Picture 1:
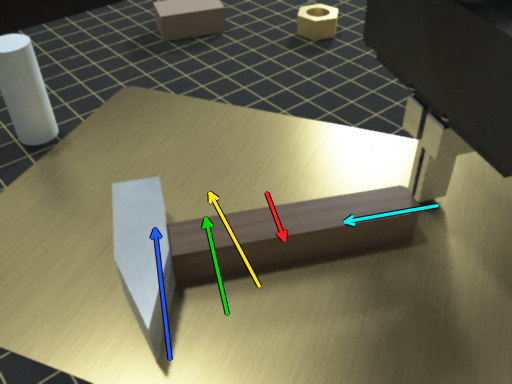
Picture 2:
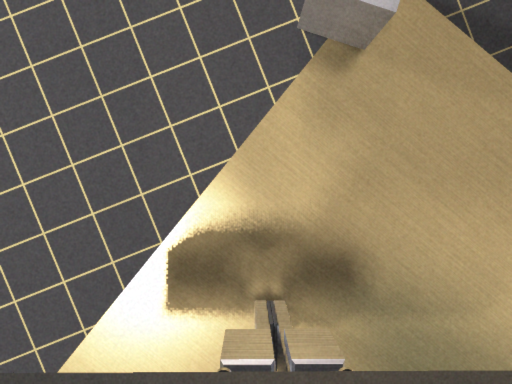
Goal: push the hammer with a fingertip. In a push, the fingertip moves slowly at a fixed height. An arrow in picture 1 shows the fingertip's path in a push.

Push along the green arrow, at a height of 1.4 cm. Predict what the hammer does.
It slides, and turns counterclockwise by about 40° (seen from above).
